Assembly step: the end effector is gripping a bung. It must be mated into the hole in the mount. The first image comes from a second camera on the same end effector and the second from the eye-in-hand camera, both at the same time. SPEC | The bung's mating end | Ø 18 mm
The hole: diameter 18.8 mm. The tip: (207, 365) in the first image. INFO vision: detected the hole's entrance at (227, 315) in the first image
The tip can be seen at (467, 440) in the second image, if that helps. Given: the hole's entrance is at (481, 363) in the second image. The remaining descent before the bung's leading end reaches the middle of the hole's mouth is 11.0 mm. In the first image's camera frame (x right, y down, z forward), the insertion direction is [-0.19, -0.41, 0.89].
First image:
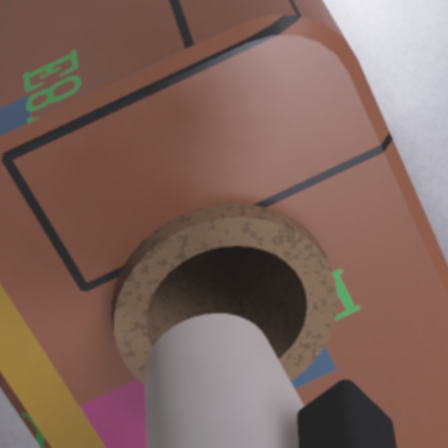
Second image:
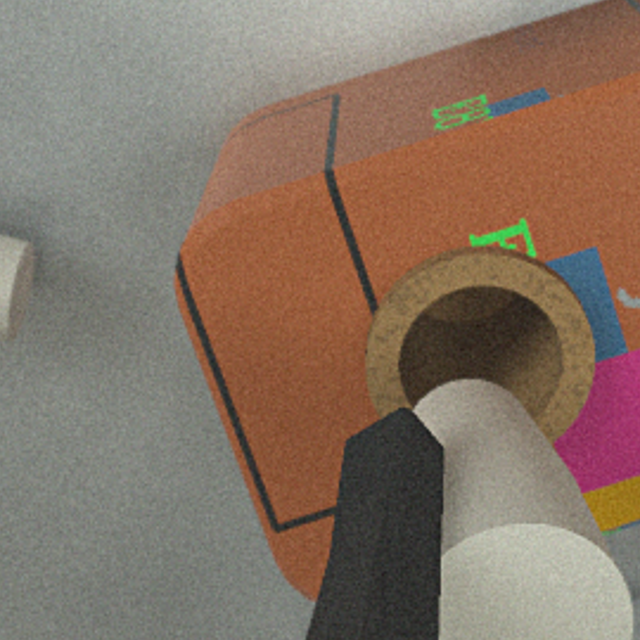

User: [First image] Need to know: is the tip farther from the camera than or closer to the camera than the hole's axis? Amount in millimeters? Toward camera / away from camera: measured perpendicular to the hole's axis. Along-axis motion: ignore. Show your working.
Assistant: The first image: tip at (207, 365), hole at (227, 315)
The second image: tip at (467, 440), hole at (481, 363)
Let g be the gap along the axis, d the offset away from the first image's camera, and s the offset to the right in the first image
s ≈ -3.5 mm
In the first image it looks 4.5 mm out along the axis: 0.6 g + 0.8 d + 0.01 s = 4.5
In the second image it looks -3.0 mm across the axis (right is positive): 1.0 d + 0.08 s = -3.0
Solving: g = 11.2 mm, d = -2.7 mm
Final answer: Closer, 2.7 mm
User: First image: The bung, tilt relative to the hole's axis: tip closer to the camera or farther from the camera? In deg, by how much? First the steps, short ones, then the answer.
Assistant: If it were straight, the bung would be seen about 39° from end-on
It's seen about 42° from end-on
Its tail end leans 42 - 39 = 3° farther from the camera, so its tip points closer to the camera
Final answer: Closer, 3°
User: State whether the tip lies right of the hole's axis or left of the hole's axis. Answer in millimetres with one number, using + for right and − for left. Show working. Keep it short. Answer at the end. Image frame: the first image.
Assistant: Tip at (207, 365), hole at (227, 315)
Gap along the axis ≈ 11.0 mm
Pushed straight in, it lands at (193, 305)
Its miss has a component of 30.7 px left
Scale that way ≈ 8.74 px/mm
Offset = 30.7 / 8.74 = 3.5 mm
Final answer: -3.5
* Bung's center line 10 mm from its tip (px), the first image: (226, 431)
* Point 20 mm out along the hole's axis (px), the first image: (260, 431)
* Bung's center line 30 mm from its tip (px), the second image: (508, 595)
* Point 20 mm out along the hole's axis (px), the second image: (496, 446)
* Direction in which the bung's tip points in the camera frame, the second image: [-0.14, -0.18, 0.97]
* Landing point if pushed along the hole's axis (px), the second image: (460, 395)
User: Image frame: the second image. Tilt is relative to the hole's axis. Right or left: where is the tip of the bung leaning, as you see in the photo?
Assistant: left
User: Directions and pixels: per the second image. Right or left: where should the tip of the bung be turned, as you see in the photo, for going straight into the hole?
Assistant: right
